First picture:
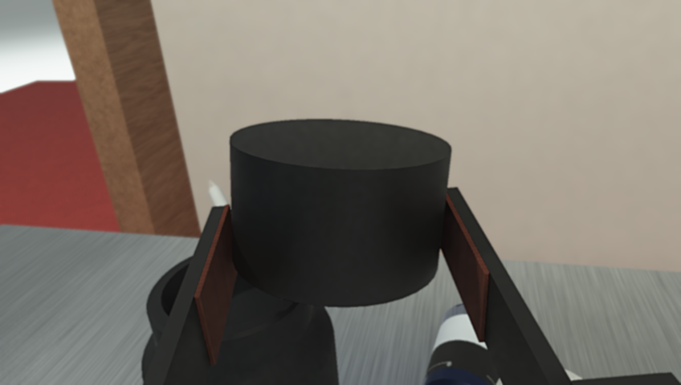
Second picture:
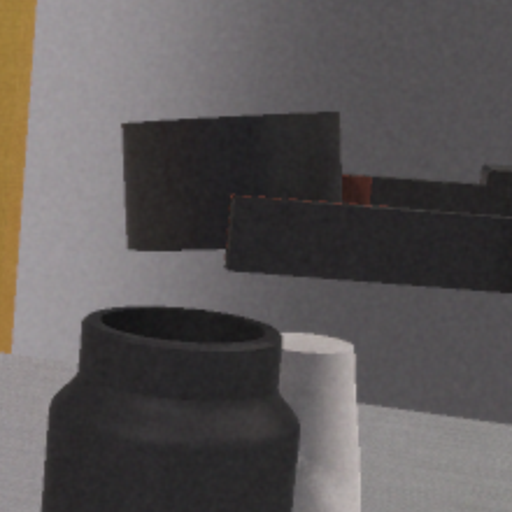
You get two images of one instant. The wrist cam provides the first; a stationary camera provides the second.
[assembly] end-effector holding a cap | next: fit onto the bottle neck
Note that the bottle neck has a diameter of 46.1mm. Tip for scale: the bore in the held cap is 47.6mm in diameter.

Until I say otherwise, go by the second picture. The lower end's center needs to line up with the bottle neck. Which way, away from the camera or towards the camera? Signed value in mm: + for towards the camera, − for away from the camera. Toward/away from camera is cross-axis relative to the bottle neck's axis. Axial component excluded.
32

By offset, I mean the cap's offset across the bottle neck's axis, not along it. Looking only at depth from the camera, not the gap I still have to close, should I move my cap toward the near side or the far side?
Toward the near side.

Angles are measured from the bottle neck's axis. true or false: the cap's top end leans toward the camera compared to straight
false

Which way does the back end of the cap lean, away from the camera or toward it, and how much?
Away from the camera, 7 degrees.
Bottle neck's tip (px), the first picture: (228, 283)
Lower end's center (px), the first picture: (335, 254)
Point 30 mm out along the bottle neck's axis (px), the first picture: (210, 190)
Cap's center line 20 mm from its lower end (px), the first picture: (339, 179)
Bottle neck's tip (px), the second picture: (182, 325)
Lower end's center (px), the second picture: (234, 244)
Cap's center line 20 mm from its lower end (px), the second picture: (231, 160)
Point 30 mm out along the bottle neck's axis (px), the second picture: (194, 195)
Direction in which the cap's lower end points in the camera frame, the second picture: [0.05, 0.99, 0.12]
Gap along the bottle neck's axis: 15 mm
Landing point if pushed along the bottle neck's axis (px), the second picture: (229, 304)
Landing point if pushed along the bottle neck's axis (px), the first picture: (339, 300)

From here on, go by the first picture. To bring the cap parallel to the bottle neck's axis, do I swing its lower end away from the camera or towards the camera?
Away

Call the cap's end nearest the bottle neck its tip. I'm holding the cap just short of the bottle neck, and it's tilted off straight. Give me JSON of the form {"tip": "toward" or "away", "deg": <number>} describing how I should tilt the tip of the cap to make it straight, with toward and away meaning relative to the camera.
{"tip": "away", "deg": 6}
